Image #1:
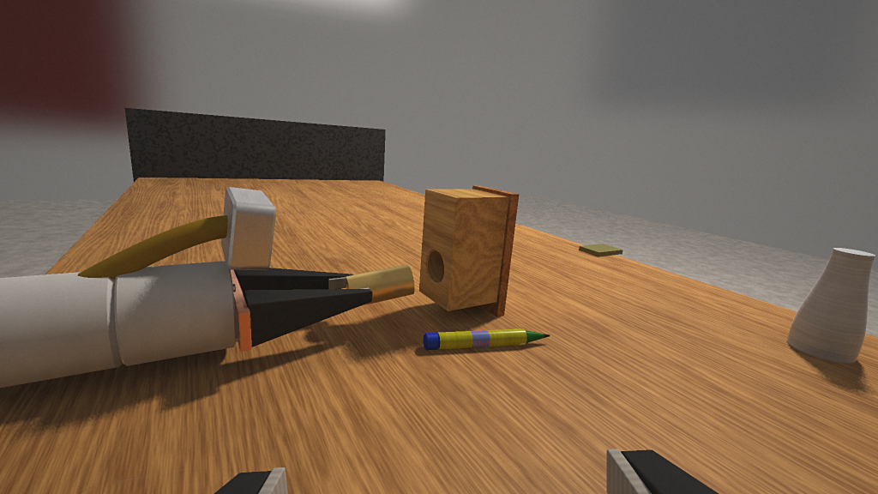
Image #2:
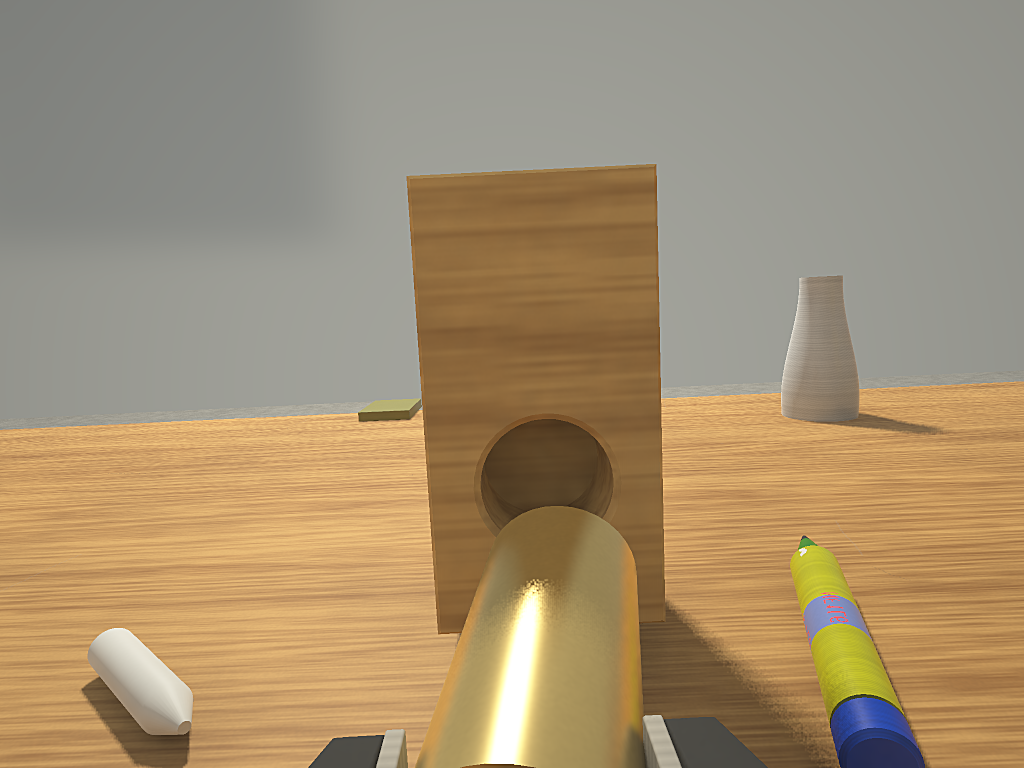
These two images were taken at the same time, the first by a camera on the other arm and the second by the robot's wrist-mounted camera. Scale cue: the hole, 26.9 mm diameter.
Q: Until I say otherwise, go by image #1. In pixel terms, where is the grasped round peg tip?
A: [409, 279]

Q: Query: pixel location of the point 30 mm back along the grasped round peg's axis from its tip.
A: [373, 287]

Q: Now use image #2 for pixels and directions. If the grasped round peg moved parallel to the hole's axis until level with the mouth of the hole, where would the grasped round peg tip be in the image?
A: [550, 524]

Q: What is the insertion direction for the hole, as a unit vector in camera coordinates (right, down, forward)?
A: [-0.01, -0.13, 0.99]

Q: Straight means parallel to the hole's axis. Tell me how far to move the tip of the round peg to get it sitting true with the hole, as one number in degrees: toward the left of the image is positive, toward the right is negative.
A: 11.5°

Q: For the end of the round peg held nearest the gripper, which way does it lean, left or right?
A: left

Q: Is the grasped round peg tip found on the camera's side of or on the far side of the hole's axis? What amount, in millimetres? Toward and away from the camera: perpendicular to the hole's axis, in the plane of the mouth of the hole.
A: far side, 8 mm

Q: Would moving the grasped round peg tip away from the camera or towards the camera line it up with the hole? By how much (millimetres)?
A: towards, 8 mm

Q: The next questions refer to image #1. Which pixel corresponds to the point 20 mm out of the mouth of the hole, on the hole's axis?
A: [413, 269]

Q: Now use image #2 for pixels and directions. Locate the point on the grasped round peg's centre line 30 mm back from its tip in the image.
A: [541, 710]

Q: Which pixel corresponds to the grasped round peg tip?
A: [561, 572]

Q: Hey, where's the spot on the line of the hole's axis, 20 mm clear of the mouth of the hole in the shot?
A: [555, 520]

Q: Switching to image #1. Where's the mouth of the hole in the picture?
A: [434, 266]

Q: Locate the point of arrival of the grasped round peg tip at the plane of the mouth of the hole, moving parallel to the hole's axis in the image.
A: [434, 276]

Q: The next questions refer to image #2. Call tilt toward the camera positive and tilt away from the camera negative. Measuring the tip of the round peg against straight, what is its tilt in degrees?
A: +7.1°

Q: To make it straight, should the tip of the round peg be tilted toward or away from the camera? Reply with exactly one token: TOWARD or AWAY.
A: AWAY

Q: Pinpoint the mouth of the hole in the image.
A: [547, 486]

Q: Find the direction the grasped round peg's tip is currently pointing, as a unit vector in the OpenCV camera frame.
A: [0.15, -0.29, 0.95]
